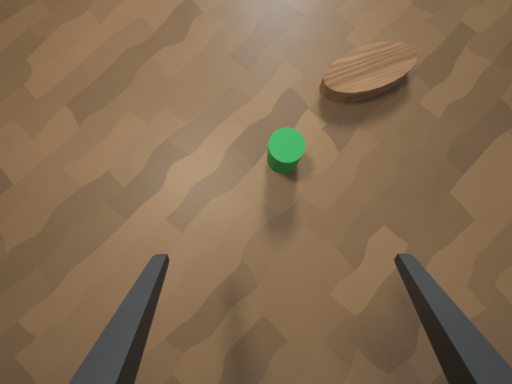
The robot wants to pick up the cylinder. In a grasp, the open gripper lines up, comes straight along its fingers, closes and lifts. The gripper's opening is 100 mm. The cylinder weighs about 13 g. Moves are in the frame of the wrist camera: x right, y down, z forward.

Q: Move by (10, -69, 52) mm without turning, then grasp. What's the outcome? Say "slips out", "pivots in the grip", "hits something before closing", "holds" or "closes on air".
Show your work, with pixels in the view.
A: Open fingertips: (212, 130) and (365, 129)
Their height above the table: 35 mm
Way in: clear.
Between the pads: nothing. They close 4 mm to the side of it.
Answer: closes on air
